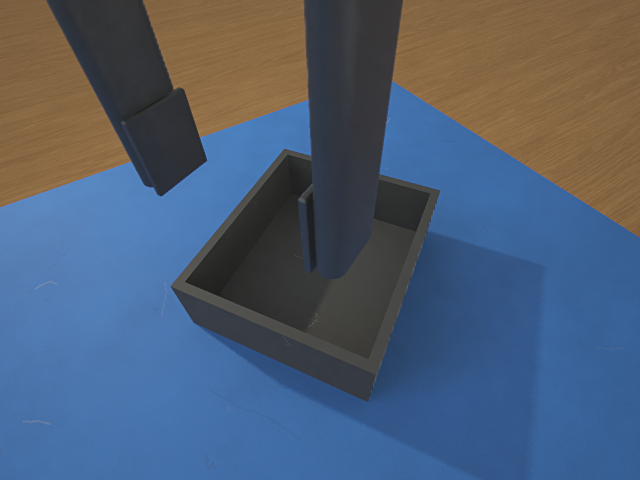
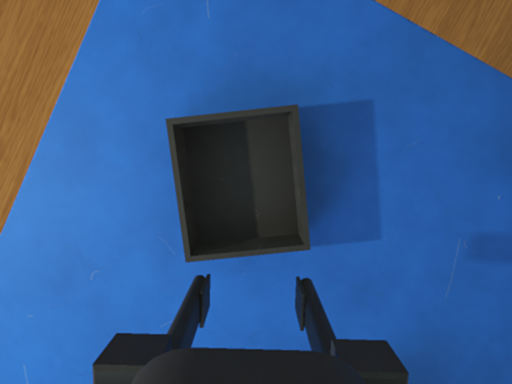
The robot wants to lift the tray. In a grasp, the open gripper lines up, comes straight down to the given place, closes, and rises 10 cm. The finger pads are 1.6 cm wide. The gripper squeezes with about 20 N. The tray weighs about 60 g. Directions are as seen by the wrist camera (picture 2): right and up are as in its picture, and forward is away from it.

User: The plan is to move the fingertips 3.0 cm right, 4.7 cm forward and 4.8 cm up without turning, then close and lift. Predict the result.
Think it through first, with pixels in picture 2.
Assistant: Open fingertips: [267, 192] and [332, 194]
Their height above the table: 4.0 cm
Way in: clear.
Between the pads: nothing. They close 0.8 cm short of it.
Answer: The fingers miss it, and close on air.

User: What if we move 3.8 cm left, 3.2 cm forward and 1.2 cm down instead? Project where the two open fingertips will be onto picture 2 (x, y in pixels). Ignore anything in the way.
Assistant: [154, 293] and [225, 295]

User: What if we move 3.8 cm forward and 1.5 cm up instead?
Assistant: [219, 246] and [287, 247]

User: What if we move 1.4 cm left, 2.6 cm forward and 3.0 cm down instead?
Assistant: [192, 328] and [265, 330]

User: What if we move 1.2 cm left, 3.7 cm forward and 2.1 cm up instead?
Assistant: [199, 236] and [267, 238]

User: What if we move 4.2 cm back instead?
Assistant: [194, 325] and [310, 328]

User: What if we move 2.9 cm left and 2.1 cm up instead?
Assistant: [151, 246] and [236, 249]

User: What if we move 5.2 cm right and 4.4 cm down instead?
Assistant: [314, 378] and [399, 380]

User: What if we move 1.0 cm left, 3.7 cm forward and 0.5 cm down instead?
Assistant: [202, 278] and [271, 280]
